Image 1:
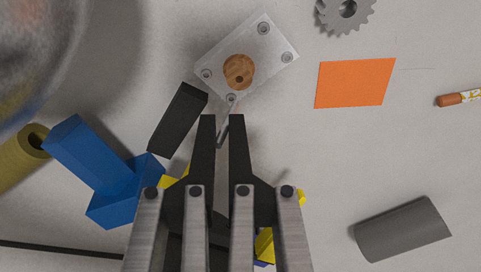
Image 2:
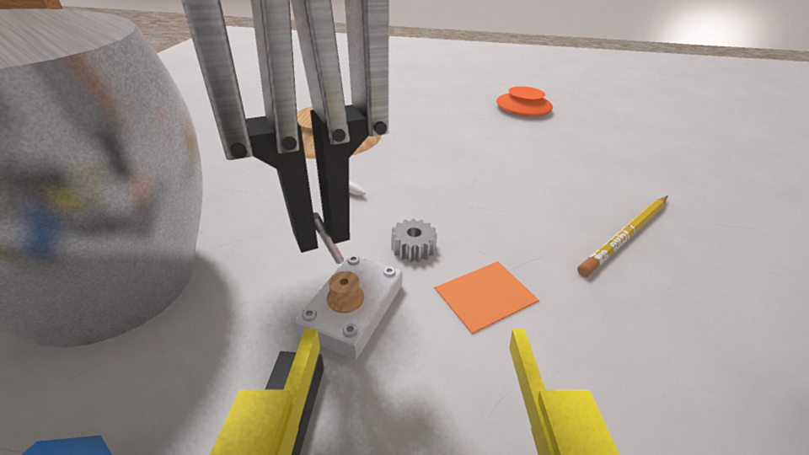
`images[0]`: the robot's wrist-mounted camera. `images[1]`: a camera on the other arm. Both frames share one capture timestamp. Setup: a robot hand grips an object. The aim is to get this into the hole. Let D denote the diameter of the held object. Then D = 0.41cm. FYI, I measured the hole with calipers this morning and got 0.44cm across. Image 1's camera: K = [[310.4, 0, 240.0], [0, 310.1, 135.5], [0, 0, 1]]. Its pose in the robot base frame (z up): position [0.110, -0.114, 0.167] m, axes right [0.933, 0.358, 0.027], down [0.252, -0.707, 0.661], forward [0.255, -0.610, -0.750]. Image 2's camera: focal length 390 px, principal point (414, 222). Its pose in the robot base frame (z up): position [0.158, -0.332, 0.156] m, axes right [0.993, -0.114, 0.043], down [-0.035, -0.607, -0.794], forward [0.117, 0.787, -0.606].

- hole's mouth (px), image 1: (239, 79)
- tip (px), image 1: (236, 103)
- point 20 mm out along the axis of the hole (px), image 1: (240, 100)
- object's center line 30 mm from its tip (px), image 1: (217, 145)
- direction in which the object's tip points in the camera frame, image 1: [0.27, -0.69, 0.67]
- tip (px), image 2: (339, 260)
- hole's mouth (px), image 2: (344, 281)
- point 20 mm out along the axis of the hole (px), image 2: (341, 250)
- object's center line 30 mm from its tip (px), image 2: (314, 216)
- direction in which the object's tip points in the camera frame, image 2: [0.18, 0.64, 0.75]
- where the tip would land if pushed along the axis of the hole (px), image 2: (342, 288)
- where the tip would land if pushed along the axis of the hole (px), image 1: (235, 85)
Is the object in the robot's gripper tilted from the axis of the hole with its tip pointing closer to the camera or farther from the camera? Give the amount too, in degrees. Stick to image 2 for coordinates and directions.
farther, 9°
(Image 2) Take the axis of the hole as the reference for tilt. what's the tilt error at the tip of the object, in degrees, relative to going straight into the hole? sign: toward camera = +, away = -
-9°
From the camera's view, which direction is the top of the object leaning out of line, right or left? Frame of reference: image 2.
Left
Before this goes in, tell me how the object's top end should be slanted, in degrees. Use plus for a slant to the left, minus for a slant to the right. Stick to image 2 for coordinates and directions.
-15°
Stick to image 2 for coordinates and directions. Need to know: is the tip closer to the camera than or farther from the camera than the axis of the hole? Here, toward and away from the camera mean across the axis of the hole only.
closer
